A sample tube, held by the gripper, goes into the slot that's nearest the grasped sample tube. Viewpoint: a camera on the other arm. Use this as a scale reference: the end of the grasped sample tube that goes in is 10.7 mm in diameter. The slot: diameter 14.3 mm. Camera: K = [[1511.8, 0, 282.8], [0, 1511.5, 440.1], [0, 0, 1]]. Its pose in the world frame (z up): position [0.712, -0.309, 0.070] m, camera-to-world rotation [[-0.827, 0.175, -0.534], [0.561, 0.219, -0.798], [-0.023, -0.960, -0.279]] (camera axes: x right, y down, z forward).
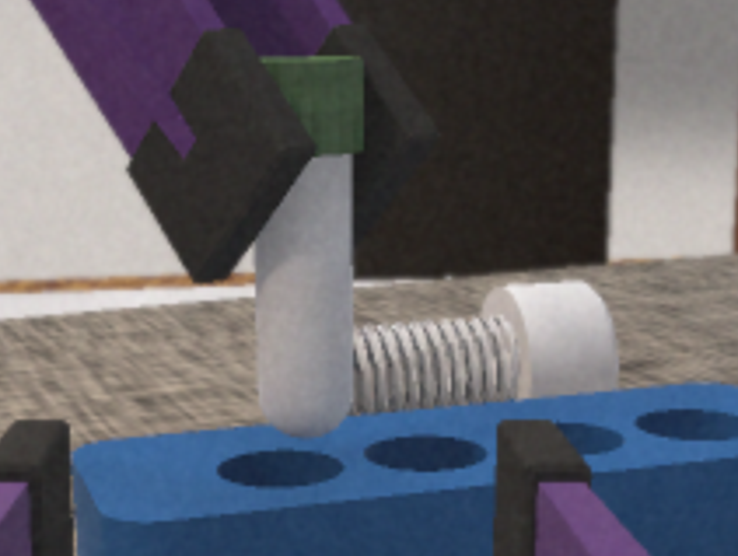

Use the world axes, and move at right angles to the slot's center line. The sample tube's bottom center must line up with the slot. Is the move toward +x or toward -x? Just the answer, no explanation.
+x

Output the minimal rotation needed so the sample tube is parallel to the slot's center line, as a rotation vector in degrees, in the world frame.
[0, 0, 0]

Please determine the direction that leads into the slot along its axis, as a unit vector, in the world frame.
[0.00, 0.00, -1.00]

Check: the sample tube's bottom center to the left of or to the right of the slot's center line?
Right

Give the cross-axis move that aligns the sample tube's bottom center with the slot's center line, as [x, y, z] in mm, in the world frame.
[2.9, -1.1, 0.0]

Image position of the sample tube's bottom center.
(306, 436)

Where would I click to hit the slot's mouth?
(280, 468)

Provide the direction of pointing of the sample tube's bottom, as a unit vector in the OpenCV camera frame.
[0.02, 0.96, 0.28]

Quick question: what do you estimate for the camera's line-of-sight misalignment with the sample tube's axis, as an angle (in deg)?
74

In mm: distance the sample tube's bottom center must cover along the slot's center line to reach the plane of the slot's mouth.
3.5 mm

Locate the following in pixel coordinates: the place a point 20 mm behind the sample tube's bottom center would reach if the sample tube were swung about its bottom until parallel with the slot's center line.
(303, 259)

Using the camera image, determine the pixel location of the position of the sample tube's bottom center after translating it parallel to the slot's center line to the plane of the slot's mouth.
(307, 465)
